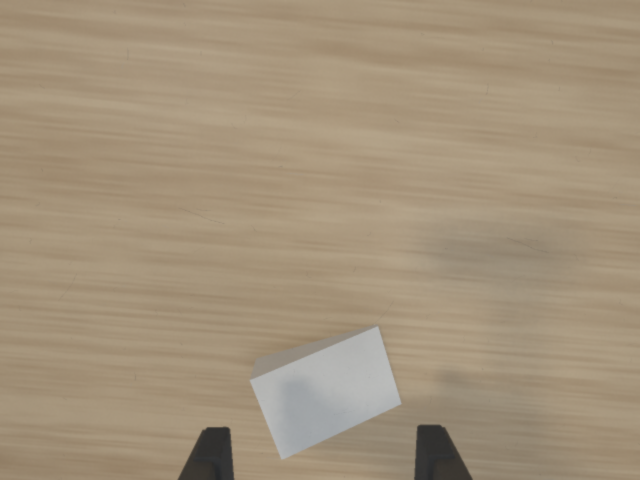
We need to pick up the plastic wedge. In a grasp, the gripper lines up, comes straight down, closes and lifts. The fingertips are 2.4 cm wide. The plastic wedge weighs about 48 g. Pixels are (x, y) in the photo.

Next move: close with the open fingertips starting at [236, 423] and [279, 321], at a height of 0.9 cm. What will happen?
It slips out as the fingers close.
